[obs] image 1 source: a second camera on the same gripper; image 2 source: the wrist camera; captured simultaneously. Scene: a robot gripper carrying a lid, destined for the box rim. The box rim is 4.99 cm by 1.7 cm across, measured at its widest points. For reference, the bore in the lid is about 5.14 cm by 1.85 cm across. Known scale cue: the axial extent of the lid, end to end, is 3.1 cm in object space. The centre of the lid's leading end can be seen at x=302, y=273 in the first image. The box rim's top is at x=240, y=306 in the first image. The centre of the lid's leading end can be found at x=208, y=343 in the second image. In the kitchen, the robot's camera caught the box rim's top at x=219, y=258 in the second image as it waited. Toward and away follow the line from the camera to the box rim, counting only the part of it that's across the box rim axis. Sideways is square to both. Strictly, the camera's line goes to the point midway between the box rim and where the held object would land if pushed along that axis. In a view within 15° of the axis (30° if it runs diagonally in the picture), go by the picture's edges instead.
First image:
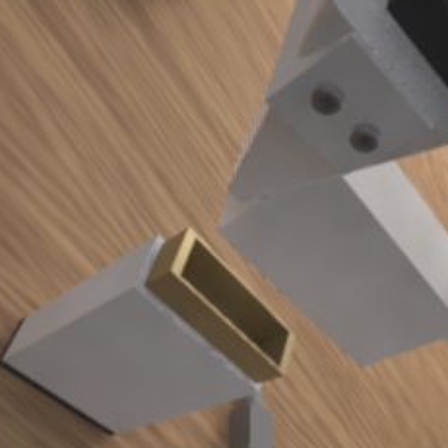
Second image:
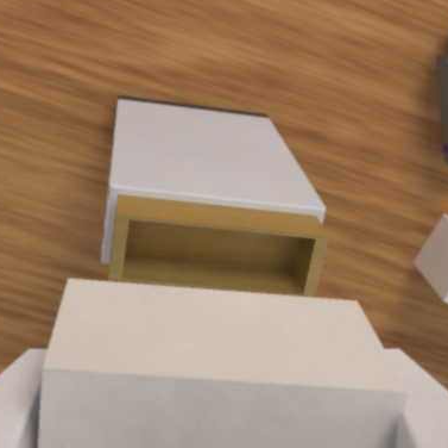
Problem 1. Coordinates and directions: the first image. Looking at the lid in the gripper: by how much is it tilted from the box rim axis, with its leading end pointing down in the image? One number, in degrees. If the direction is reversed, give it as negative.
3

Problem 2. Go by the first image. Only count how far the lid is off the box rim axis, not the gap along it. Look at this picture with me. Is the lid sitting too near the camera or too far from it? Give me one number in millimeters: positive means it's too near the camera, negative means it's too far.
+6.4 mm

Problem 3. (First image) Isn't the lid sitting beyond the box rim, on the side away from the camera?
No

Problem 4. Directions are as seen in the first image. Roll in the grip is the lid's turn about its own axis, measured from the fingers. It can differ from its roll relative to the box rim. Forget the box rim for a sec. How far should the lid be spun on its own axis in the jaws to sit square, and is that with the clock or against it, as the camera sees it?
7 degrees against the clock

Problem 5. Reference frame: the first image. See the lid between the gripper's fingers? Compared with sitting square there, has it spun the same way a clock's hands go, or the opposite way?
It has spun the same way as a clock's hands, by 7°.

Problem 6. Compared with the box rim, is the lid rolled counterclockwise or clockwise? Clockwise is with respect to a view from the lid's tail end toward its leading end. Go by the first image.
counterclockwise

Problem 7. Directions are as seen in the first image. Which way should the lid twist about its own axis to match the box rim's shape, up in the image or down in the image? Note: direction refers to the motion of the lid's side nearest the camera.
up
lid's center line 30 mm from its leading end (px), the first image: x=405, y=219
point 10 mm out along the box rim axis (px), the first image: x=264, y=295
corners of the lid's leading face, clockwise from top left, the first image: x=236, y=164, x=367, y=304, x=360, y=368, x=215, y=232
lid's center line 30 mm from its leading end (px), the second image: x=220, y=442
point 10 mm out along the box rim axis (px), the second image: x=224, y=279
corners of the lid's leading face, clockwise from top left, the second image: x=68, y=277, x=356, y=300, x=337, y=403, x=60, y=385
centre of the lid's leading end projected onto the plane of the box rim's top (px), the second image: x=196, y=274
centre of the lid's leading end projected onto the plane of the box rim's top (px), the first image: x=225, y=307

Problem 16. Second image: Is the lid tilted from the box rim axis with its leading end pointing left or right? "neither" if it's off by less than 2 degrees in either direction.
neither

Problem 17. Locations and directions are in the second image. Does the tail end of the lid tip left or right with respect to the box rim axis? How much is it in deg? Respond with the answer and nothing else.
left, 1 degree

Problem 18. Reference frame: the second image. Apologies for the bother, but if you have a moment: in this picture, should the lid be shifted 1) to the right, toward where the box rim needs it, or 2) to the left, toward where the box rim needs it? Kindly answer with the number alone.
1

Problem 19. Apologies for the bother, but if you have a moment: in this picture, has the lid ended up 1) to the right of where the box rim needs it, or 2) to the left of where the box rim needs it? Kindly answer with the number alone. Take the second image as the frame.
2
